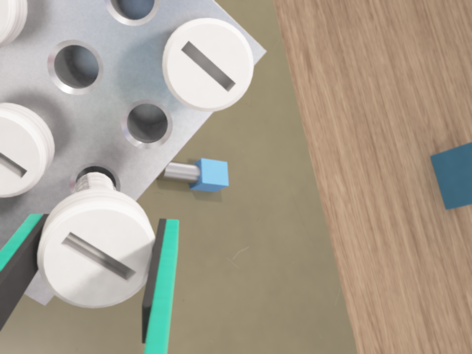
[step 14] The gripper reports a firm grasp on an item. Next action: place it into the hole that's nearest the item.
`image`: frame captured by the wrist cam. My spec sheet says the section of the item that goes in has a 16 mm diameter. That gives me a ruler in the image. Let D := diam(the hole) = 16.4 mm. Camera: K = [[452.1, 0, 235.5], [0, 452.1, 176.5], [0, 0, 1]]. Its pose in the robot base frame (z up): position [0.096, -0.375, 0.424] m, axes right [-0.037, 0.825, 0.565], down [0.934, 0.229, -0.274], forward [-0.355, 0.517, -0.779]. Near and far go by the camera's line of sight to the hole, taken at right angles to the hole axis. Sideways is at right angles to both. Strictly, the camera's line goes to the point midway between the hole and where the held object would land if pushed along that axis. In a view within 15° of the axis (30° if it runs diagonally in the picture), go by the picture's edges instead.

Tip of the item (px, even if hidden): x=94, y=191
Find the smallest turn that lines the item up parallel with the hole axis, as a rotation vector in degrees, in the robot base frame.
[7, 8, -3]
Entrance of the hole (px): x=95, y=186
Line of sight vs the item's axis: 16 degrees
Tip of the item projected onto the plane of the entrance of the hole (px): x=97, y=183
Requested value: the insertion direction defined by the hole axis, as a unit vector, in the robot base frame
[-0.63, 0.29, -0.72]
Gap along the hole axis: 9 mm
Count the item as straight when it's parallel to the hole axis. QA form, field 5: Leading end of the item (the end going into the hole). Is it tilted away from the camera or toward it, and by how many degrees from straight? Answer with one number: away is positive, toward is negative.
8°
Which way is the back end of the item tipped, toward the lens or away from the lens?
Toward the lens
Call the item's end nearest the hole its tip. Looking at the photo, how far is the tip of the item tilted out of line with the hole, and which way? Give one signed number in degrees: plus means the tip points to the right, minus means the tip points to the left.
-7°
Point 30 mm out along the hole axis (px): x=82, y=215
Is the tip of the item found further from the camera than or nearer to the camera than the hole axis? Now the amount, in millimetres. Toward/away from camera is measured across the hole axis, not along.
2 mm nearer
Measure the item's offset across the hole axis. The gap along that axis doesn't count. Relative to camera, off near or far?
Near
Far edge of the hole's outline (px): x=88, y=203
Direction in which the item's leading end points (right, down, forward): [-0.31, -0.24, 0.92]
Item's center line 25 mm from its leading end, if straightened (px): x=83, y=217
